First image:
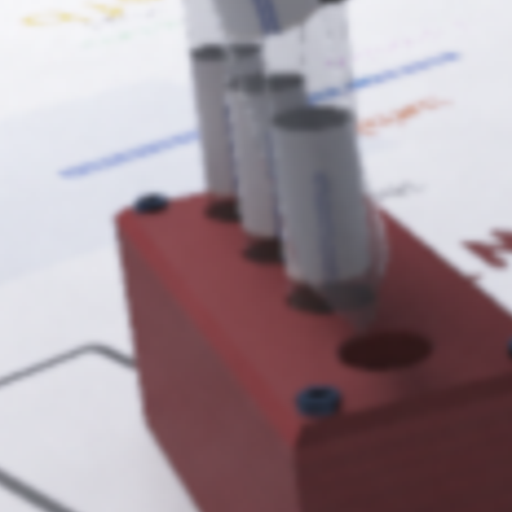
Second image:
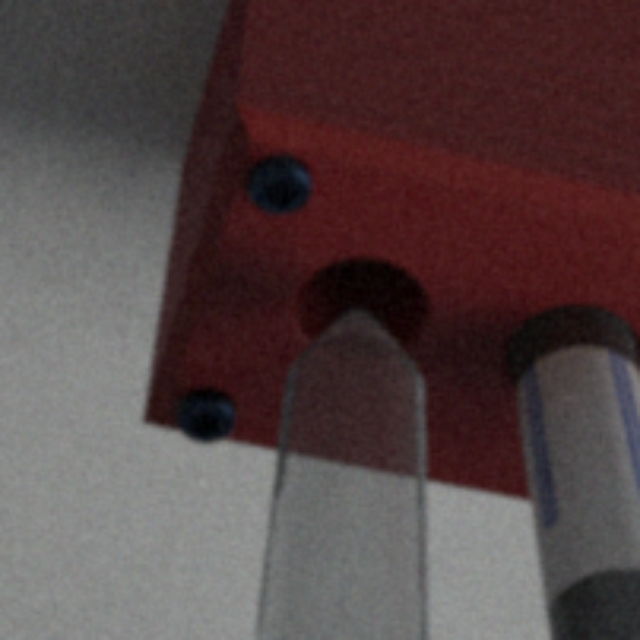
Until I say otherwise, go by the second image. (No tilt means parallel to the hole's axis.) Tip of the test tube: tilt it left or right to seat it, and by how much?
Left by 2°

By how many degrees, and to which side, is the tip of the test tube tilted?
2° to the right

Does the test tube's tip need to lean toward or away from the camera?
It needs to lean toward the camera.

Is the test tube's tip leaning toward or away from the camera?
It's leaning away from the camera.

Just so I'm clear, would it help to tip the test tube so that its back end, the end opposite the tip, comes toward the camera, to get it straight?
No

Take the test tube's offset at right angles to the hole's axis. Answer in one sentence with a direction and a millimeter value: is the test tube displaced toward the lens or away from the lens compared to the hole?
It is displaced 3.5 mm toward the lens.

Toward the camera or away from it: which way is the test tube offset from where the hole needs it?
Toward

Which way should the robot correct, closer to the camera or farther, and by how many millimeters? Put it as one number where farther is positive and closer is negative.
+3.5 mm
